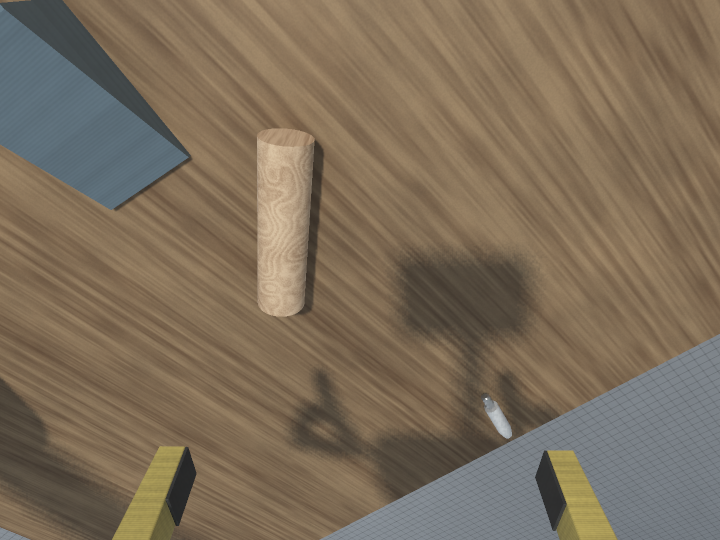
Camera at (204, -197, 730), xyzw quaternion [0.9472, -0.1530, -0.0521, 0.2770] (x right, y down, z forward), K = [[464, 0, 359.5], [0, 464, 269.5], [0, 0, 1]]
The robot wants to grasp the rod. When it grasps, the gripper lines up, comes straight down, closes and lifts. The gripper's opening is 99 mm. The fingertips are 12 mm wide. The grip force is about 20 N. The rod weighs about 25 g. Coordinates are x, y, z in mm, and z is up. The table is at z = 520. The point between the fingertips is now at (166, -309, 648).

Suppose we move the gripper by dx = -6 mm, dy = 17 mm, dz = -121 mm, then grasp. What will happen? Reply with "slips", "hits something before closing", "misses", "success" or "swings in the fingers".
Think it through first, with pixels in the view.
Open fingertips: (243, 223) and (445, 224)
Their height above the table: 7 mm
Way in: clear.
The fingers overlap it by 18 mm from their tips.
Width at the pads: 23 mm
Once gripped, the pads press on it head-on.
Weight: about 25 g
Center of mass: (283, 228), 0 mm horizontally from the middle of where it's gripped
The pads can hold that.
Answer: success
